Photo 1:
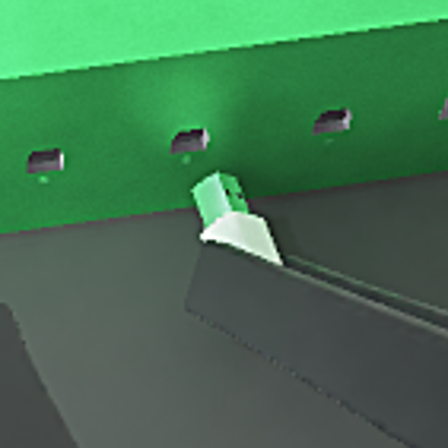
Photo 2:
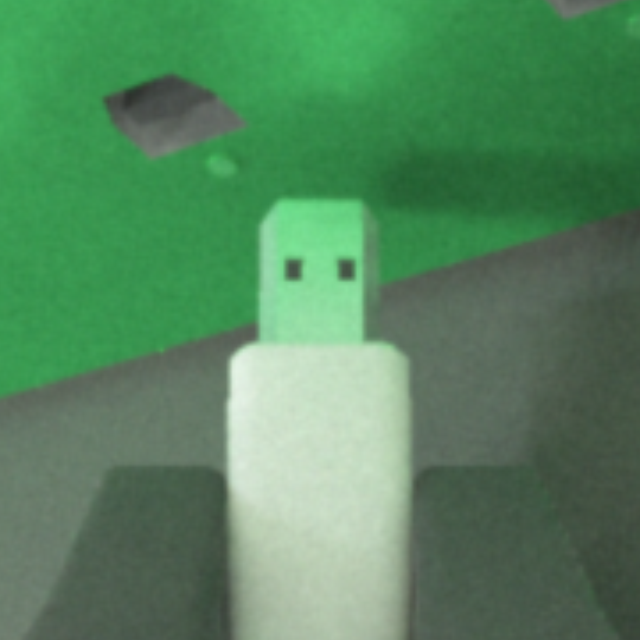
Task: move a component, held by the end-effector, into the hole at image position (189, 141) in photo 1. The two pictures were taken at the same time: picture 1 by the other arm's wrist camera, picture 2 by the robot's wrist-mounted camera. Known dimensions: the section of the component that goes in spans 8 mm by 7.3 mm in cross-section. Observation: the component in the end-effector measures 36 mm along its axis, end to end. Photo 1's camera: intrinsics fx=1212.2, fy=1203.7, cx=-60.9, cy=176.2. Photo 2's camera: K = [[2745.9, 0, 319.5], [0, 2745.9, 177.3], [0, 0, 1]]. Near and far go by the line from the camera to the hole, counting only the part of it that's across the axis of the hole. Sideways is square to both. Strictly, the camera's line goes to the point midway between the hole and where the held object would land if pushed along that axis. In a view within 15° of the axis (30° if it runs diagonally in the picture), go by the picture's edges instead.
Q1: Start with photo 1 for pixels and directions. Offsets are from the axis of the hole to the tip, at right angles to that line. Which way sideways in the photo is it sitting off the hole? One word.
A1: right

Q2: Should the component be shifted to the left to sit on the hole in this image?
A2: Yes

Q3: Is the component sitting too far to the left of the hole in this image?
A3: No

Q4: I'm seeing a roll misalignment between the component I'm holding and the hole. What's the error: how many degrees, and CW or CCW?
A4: 32.8° CW

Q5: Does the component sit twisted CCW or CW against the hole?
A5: It sits twisted 32.8° CW.

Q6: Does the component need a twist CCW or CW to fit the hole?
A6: It needs a 32.8° twist CCW.

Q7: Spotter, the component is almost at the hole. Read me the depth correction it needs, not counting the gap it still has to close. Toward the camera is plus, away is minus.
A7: +12 mm

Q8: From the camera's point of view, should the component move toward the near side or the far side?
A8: Toward the near side.

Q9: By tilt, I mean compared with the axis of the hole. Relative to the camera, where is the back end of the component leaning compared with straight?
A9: Away from the camera

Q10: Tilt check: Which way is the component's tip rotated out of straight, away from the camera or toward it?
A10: The tip is rotated 2.9° toward the camera.
